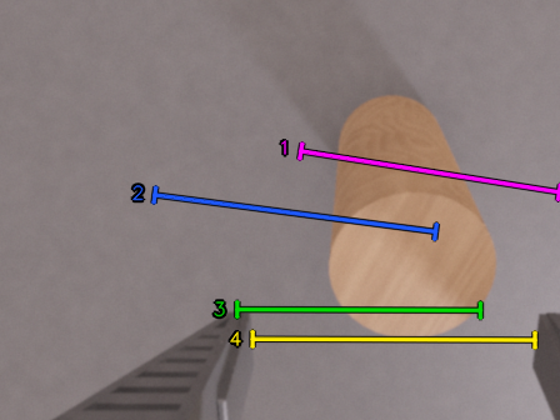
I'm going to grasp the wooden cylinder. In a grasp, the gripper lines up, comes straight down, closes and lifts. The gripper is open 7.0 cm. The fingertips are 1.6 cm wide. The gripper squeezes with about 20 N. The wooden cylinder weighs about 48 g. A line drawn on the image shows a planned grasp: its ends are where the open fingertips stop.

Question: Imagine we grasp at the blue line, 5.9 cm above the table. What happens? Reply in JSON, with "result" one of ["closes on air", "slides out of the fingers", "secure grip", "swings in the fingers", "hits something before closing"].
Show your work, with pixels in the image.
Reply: Open fingertips: [154, 195] and [435, 231]
Way in: a finger hits the wooden cylinder at [461, 245].
Answer: {"result": "hits something before closing"}
